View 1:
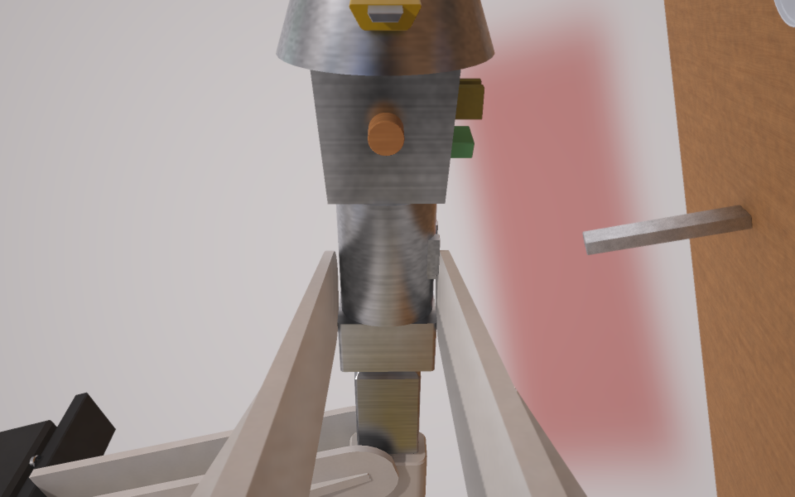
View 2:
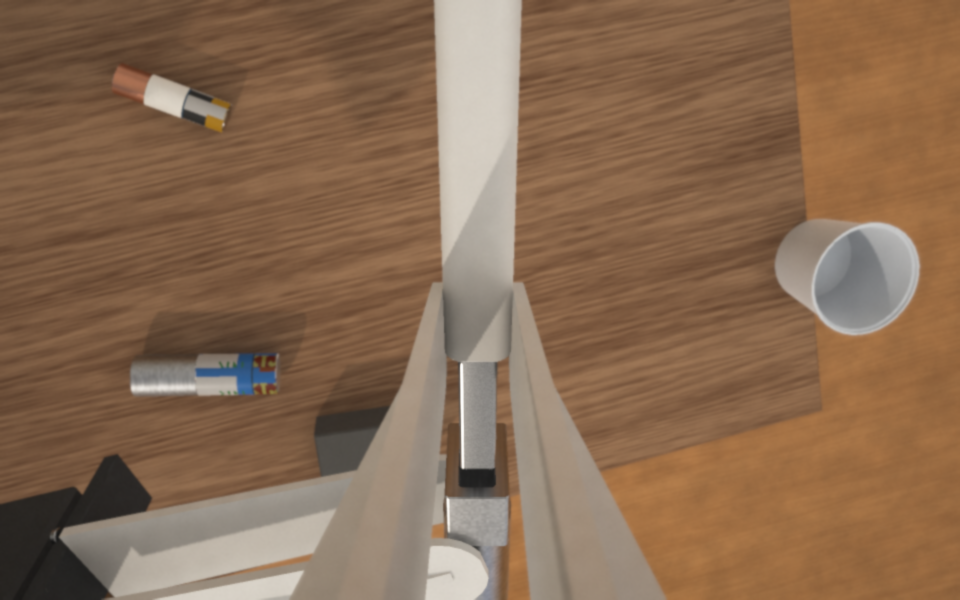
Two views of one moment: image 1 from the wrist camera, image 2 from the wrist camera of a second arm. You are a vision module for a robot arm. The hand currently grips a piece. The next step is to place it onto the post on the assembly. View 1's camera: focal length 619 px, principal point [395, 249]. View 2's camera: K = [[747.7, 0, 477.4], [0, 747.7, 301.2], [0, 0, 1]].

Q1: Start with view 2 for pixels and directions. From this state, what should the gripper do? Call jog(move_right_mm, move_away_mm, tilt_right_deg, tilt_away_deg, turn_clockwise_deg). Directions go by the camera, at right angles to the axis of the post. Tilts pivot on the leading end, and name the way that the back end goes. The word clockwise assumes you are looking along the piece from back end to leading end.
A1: jog(0.2, 0.0, 0, 0, 0)
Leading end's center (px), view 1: [387, 353]
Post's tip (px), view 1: [387, 365]
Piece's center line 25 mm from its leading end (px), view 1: [387, 278]
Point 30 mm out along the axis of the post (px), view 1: [386, 275]
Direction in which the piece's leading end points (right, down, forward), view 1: [0.00, 0.85, 0.53]
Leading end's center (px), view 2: [477, 457]
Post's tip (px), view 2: [477, 444]
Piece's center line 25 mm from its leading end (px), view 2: [477, 528]
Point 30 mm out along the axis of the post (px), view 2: [477, 530]
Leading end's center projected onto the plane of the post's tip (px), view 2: [477, 444]
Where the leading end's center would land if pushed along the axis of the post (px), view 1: [387, 365]
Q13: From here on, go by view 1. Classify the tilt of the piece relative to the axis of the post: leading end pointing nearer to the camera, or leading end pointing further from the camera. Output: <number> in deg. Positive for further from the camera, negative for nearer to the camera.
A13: 0
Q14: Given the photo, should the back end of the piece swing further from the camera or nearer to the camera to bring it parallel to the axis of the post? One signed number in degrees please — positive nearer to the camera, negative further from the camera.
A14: 0
